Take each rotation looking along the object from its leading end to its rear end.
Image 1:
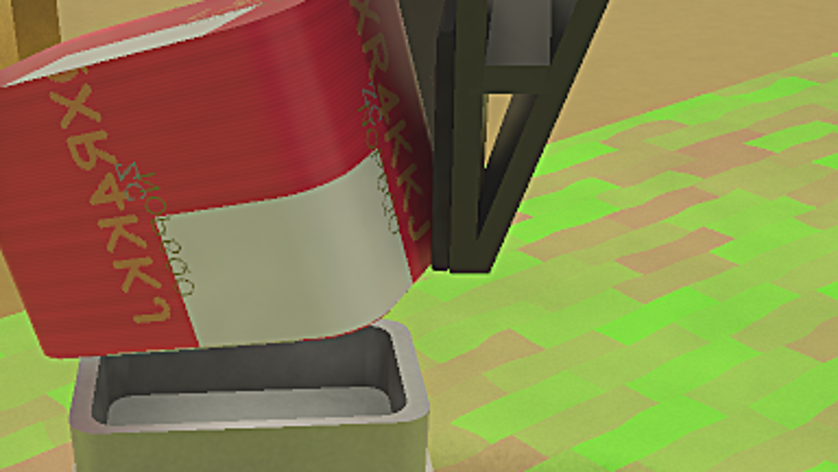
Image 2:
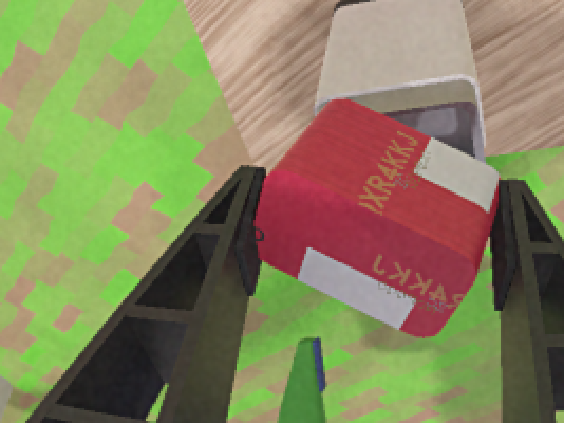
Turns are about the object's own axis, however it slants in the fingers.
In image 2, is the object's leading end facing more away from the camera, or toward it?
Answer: Away
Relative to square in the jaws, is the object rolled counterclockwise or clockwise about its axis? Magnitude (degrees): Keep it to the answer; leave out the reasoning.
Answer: Counterclockwise, 16.9 degrees
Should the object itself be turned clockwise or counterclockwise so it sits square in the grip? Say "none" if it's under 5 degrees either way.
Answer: Clockwise
